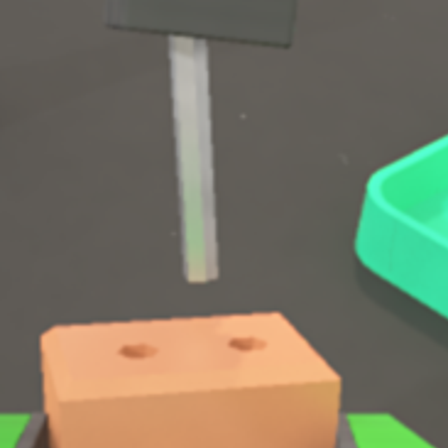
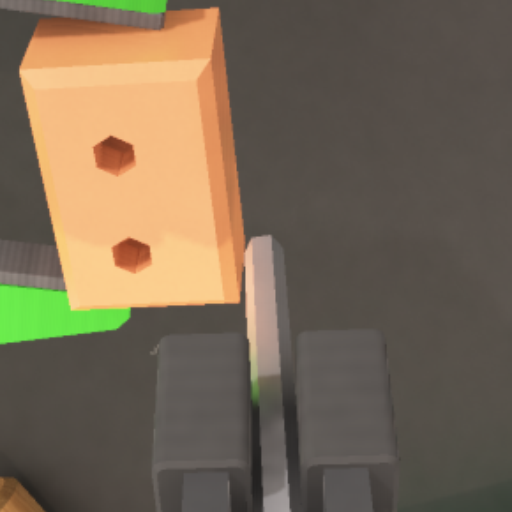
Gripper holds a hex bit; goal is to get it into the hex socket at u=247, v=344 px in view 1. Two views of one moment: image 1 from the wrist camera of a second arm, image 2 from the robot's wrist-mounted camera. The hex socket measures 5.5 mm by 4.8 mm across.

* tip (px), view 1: [201, 279]
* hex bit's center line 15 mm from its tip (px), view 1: [194, 169]
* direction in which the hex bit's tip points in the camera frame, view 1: [0.05, 0.93, 0.38]
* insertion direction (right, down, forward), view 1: [-0.02, 0.90, 0.43]
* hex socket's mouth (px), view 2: [132, 255]
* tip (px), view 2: [263, 249]
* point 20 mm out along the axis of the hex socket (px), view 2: [112, 351]
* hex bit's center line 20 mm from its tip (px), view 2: [269, 339]
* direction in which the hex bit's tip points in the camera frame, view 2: [-0.04, -0.60, 0.80]
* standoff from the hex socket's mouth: 3.5 mm
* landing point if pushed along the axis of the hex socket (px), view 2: [264, 234]
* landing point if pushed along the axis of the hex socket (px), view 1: [200, 303]

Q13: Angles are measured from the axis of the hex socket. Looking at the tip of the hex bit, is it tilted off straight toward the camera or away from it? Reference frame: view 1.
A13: Toward

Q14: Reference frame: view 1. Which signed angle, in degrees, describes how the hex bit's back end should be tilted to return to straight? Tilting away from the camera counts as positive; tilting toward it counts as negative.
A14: -3°

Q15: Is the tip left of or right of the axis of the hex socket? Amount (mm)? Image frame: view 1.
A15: 6.4 mm left

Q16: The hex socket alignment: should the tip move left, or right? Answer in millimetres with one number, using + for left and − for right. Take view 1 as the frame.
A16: -6.4

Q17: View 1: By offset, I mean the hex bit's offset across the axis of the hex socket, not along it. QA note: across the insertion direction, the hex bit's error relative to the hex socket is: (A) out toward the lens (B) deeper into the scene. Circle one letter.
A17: B

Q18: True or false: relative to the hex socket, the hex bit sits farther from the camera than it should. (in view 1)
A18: True

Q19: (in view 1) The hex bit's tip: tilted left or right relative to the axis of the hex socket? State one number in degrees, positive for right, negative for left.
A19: +4

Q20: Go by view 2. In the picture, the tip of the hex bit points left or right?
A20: left

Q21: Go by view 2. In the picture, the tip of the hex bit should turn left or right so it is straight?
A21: right
